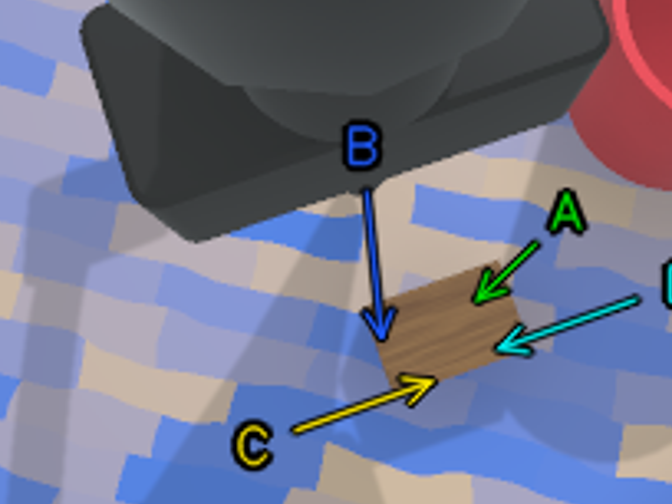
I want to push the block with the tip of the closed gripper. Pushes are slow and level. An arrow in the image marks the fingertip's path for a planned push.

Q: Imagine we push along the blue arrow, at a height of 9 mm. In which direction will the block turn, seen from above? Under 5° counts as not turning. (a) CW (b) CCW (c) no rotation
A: b
